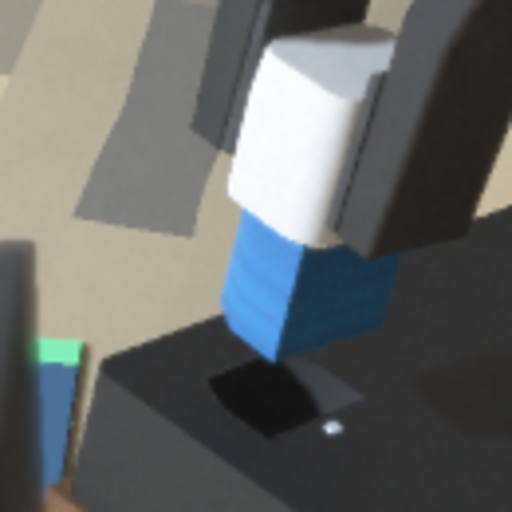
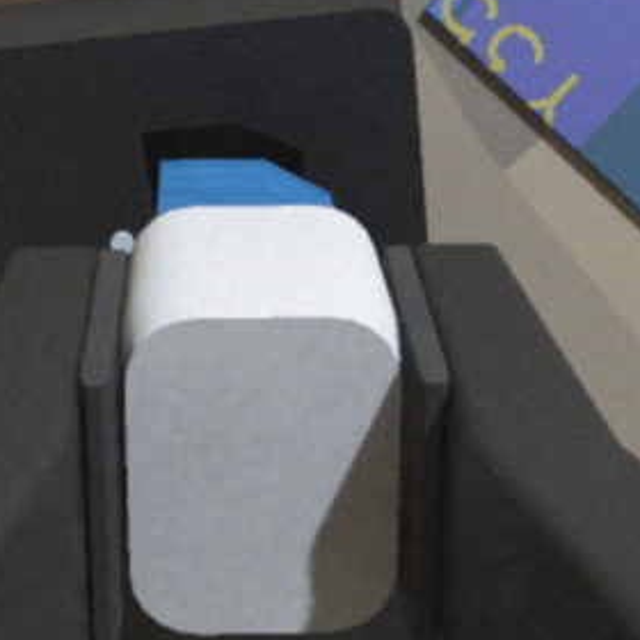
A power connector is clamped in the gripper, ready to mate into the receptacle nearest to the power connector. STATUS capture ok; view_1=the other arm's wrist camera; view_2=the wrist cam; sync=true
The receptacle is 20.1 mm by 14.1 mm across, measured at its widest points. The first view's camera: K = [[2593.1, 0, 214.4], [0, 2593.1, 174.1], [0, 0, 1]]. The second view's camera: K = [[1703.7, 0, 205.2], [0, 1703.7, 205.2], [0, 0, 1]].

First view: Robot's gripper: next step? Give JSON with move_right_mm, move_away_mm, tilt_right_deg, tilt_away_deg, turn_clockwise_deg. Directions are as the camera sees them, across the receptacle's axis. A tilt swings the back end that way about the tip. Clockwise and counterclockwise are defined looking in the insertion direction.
{"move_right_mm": 0.8, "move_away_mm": -0.7, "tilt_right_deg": 0, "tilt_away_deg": 0, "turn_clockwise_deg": -6}
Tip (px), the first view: (292, 319)
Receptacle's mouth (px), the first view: (278, 391)
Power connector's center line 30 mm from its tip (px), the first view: (344, 121)
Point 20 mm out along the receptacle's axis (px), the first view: (313, 264)
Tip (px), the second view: (246, 272)
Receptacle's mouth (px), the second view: (231, 231)
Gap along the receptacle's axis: 0.0108 m
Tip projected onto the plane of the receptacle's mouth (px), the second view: (243, 231)
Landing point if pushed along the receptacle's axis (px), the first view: (273, 387)
